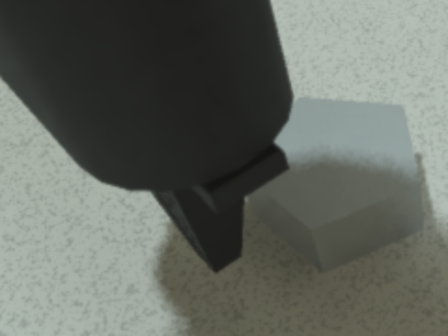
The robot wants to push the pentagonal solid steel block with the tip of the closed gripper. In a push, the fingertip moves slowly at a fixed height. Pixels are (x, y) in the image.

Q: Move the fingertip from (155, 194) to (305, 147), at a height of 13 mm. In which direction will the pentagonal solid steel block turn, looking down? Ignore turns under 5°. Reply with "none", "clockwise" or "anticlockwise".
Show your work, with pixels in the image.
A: In the image, it goes mostly right.
The center of mass is at (339, 177). Projected to the push's height, it's at (338, 173).
The push's line passes above the center of mass.
Pushing right, above the center of mass, turns it clockwise.
Answer: clockwise
